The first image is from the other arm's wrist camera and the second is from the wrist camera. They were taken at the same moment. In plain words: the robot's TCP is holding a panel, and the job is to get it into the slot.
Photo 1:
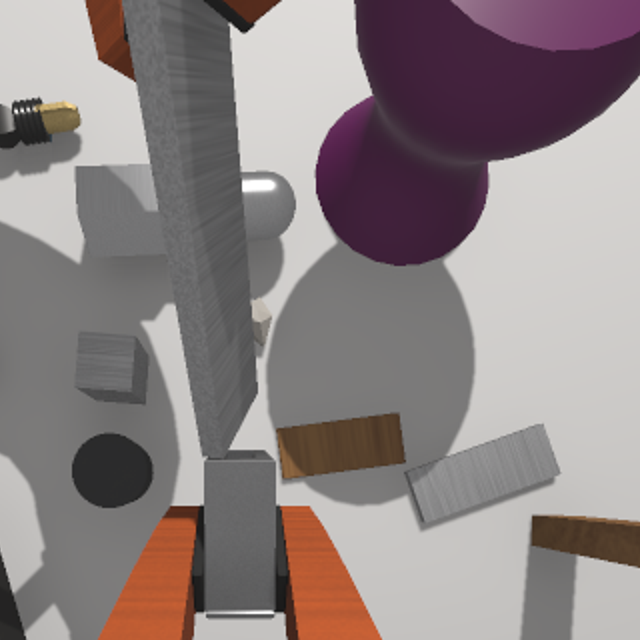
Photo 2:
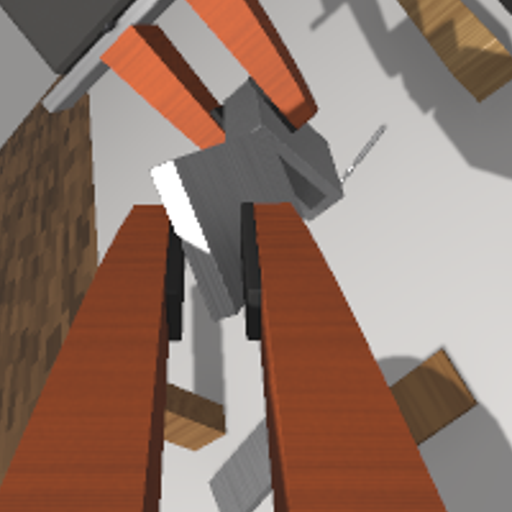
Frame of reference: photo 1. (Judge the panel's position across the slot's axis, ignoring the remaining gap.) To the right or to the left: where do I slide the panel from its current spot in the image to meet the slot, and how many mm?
To the right, 1.6 mm

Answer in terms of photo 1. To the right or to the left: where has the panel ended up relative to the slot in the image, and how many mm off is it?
To the left, 1.6 mm

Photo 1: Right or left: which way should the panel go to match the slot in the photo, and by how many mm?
Right, 1.6 mm

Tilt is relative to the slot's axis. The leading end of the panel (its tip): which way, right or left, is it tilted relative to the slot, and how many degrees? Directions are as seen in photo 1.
Right, 6°

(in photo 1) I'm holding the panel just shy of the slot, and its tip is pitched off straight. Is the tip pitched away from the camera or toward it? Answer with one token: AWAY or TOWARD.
AWAY

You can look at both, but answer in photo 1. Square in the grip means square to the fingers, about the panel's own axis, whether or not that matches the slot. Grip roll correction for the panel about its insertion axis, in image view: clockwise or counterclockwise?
clockwise

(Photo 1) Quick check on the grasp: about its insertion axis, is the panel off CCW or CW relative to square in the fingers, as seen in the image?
CCW

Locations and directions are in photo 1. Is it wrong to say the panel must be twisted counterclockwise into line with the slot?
No

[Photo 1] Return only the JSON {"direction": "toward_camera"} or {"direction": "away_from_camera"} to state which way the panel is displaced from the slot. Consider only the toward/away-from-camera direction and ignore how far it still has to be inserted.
{"direction": "toward_camera"}

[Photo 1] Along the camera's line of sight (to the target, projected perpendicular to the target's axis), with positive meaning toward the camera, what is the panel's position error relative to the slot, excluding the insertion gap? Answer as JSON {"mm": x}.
{"mm": 6.8}

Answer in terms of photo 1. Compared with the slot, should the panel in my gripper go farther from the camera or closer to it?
It should go farther from the camera.
